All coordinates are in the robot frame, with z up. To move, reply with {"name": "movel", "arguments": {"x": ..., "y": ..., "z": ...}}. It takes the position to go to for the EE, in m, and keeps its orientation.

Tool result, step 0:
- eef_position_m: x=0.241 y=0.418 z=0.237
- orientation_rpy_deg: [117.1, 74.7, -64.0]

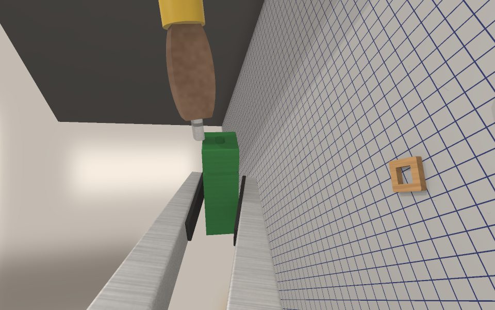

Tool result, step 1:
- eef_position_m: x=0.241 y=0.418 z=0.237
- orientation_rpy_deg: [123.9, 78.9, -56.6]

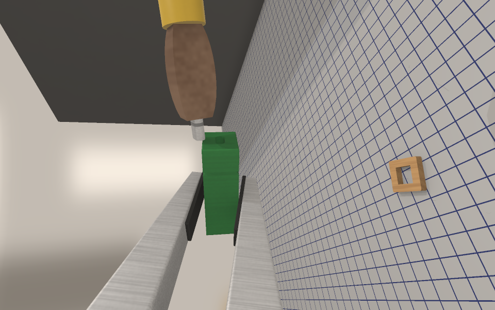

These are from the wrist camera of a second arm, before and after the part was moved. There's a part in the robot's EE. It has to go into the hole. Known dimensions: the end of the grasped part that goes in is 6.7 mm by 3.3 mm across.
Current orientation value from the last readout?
[123.9, 78.9, -56.6]

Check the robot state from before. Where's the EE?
x=0.241 y=0.418 z=0.237
